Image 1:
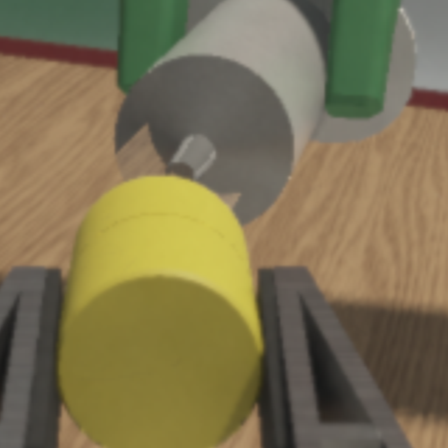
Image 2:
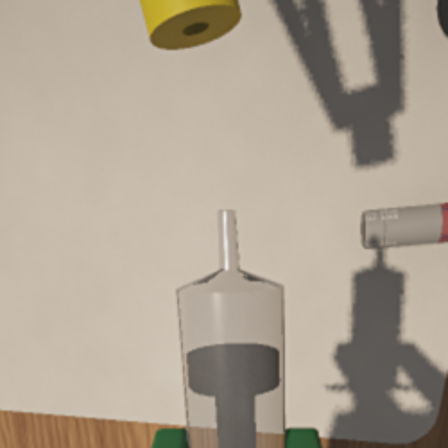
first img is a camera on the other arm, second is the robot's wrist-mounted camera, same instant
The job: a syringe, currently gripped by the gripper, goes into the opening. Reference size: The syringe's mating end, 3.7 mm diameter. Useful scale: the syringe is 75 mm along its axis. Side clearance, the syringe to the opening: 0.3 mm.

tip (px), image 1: (179, 176)
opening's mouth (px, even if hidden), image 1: (159, 260)
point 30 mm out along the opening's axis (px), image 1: (159, 166)
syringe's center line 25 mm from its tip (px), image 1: (223, 118)
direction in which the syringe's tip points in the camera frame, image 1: [-0.21, 0.33, -0.92]
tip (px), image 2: (226, 210)
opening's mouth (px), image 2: (195, 28)
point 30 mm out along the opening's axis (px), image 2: (243, 233)
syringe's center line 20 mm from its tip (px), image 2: (231, 328)
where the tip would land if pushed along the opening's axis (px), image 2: (183, 32)
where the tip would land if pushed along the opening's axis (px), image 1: (183, 259)
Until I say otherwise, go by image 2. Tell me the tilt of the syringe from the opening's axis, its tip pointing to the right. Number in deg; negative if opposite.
12
